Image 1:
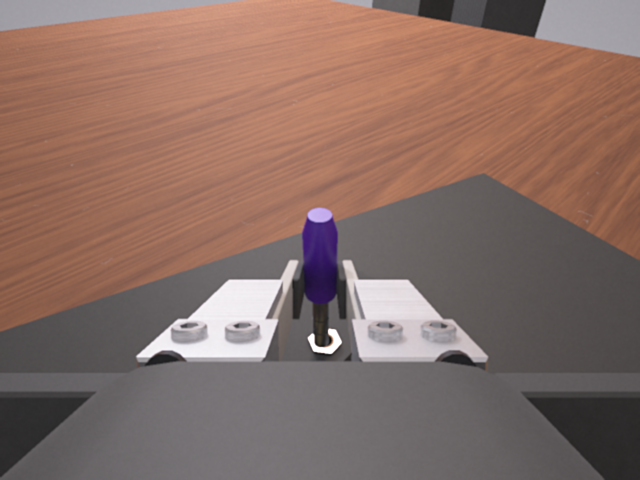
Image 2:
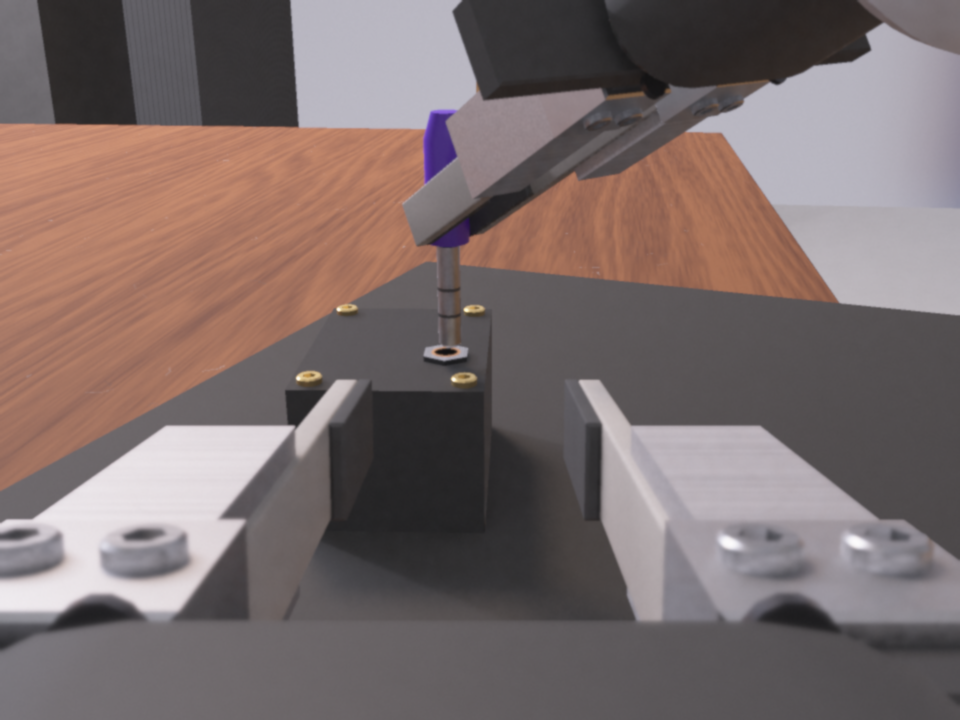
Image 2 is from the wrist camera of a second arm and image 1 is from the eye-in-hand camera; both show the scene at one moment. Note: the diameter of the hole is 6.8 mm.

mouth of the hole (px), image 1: (324, 340)
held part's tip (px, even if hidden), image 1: (321, 343)
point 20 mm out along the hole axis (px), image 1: (325, 307)
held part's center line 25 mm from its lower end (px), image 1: (320, 301)
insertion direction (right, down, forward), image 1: [-0.02, 0.77, 0.63]
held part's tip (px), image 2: (450, 345)
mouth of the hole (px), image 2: (446, 352)
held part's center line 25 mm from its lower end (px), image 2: (448, 259)
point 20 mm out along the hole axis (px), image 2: (444, 284)
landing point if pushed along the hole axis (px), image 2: (450, 357)
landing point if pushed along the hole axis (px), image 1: (321, 348)
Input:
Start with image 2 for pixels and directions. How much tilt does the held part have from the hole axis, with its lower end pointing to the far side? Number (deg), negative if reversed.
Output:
1.5
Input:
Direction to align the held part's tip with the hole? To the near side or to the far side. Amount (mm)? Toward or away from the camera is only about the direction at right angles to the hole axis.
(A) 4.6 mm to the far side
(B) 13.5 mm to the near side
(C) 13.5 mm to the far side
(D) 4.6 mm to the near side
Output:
A
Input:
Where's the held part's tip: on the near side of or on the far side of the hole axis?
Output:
near side
